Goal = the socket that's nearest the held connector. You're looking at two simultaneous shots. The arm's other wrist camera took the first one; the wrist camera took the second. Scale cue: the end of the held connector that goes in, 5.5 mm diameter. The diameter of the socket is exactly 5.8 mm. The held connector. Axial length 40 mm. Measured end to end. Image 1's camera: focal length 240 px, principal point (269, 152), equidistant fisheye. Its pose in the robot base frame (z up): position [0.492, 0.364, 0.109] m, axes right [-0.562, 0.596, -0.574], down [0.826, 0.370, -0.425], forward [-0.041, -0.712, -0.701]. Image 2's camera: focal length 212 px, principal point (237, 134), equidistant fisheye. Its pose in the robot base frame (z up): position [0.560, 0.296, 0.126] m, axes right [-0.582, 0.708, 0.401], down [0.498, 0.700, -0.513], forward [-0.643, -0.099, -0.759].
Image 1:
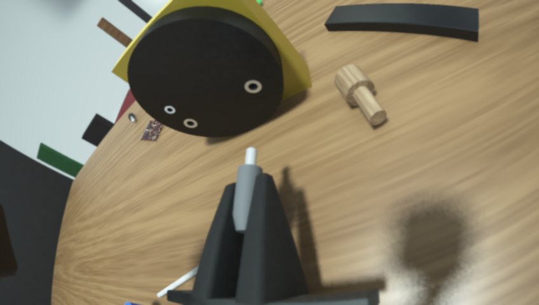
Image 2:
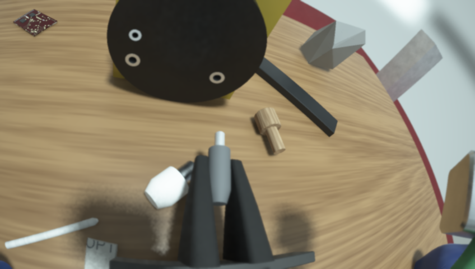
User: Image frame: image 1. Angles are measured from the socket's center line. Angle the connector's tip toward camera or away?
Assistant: away
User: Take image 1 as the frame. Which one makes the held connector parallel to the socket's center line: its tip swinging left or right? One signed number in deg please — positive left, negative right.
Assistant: 3
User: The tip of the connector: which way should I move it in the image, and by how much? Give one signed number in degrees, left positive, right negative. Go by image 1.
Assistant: 3°
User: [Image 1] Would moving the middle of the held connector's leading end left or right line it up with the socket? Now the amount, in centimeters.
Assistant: Left, 0.08 cm
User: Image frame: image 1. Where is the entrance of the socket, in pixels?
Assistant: (253, 86)
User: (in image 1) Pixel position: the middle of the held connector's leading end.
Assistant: (252, 149)
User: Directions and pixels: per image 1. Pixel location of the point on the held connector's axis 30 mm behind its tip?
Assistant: (246, 209)
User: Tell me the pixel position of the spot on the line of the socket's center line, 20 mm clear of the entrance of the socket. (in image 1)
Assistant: (251, 111)
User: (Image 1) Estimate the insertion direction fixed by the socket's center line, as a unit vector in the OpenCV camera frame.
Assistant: [-0.01, -0.85, 0.53]
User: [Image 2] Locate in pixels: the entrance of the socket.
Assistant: (217, 77)
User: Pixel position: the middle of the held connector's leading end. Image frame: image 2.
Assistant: (219, 133)
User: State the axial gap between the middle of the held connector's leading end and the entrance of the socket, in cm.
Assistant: 4.41 cm
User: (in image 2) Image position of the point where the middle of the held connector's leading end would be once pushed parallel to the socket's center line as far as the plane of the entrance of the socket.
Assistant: (218, 78)
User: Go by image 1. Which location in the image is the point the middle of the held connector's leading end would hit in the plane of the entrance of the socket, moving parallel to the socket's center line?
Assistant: (254, 86)
